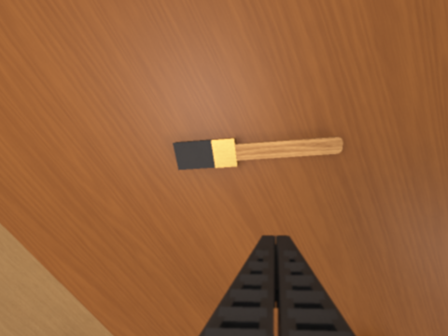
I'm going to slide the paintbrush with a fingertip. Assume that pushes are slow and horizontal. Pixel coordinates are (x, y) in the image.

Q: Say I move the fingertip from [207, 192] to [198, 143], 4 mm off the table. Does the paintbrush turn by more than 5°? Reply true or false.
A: true
